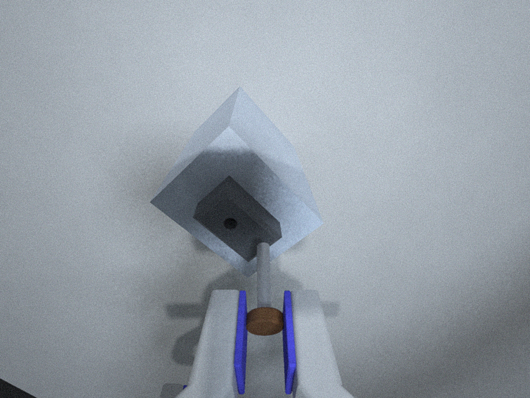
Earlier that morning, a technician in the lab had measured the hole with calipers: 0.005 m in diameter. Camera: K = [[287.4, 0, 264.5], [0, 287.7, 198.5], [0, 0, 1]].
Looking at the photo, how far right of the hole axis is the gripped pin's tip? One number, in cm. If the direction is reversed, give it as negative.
1.2
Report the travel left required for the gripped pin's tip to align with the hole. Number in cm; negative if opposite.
1.2
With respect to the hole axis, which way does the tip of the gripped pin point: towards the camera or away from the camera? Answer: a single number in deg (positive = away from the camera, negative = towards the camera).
-16
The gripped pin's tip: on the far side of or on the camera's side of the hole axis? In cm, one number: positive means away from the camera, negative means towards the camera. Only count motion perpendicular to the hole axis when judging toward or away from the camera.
0.3
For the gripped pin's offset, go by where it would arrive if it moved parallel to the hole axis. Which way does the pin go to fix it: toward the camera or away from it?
Toward the camera, 3 mm.
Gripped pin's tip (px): [263, 246]
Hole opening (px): [230, 224]
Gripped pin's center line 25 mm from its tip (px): [264, 316]
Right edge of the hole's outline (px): [237, 224]
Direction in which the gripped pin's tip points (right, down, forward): [-0.02, -0.70, 0.71]
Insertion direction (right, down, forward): [-0.04, -0.48, 0.88]
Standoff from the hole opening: 0.8 cm
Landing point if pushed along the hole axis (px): [262, 232]
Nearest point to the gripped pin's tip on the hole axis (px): [228, 238]
